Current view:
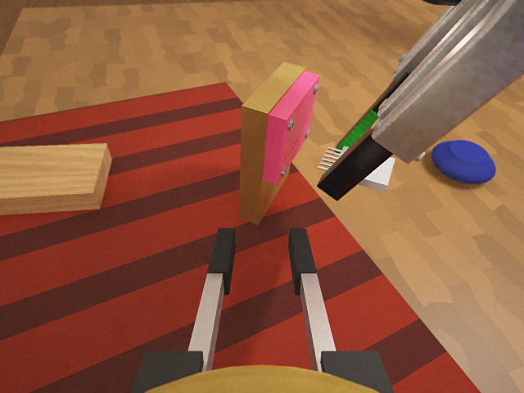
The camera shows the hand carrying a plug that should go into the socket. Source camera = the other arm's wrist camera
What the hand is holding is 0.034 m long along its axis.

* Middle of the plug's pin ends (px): [323, 157]
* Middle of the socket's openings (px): [291, 149]
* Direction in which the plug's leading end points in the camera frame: [-0.91, -0.29, 0.30]
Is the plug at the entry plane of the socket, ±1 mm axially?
No
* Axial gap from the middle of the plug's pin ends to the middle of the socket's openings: 1.75 cm
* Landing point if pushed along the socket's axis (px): [291, 146]
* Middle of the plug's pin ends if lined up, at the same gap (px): [322, 160]
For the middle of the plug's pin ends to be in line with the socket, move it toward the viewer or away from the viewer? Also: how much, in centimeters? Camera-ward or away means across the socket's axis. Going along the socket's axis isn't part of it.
Can't tell exactly from this view: probably between 0.00 cm and 1.10 cm away. I'd look again from closer, or from another side.
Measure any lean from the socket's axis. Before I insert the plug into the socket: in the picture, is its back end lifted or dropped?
Lifted
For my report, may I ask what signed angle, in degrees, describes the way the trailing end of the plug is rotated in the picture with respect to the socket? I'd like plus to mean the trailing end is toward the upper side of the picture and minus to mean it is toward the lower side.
+3°
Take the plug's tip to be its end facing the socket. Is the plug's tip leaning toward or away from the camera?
It's leaning away from the camera.
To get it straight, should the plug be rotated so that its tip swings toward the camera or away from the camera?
Toward the camera
